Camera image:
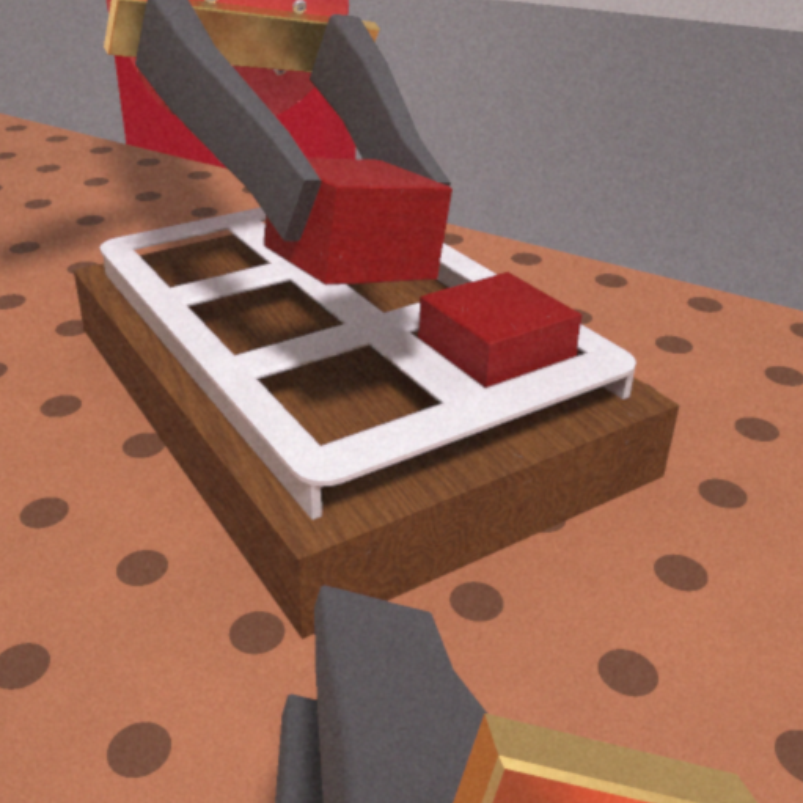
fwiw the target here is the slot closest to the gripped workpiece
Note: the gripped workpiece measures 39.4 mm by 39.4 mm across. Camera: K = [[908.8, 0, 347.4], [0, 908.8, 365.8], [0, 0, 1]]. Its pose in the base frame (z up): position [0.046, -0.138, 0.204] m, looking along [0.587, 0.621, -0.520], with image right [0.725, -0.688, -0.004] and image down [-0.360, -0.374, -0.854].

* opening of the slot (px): [347, 387]
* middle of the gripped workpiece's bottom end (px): [348, 263]
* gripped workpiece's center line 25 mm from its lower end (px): [359, 182]
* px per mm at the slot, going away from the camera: 1.7
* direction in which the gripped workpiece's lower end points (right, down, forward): [-0.13, 0.92, 0.37]
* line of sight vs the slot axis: 57.4 deg
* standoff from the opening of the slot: 40.3 mm
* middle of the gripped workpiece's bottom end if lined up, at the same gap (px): [346, 274]
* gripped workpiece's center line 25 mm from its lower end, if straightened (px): [348, 185]
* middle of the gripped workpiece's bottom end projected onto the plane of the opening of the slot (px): [348, 374]
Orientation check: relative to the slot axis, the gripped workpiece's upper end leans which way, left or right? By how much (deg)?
right, 7.5 deg
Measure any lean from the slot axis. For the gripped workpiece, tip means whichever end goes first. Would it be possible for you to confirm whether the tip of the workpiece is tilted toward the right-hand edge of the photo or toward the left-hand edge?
It is tilted toward the left-hand edge.
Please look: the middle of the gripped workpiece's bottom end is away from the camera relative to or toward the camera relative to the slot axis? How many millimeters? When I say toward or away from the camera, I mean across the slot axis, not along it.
away, 7.9 mm
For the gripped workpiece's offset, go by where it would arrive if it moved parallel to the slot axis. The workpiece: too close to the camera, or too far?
Too far
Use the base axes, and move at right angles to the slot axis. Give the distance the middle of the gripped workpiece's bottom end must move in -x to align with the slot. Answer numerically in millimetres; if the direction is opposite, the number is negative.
+5.8
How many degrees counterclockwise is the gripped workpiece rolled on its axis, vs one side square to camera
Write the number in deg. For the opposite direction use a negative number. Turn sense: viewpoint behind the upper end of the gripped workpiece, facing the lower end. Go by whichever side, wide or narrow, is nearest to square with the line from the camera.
+33.2
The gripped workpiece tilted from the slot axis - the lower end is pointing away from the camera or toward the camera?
toward
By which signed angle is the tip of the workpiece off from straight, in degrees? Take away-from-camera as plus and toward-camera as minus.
-9.4°
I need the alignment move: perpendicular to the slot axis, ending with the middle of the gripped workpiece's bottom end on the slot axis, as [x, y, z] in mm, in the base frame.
[-5.8, -5.4, 0.0]
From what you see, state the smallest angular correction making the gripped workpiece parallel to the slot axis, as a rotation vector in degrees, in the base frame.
[2, -12, 0]
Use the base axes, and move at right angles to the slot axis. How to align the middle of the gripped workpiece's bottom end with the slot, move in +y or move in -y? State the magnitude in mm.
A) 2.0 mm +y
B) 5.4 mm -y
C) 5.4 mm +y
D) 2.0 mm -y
B
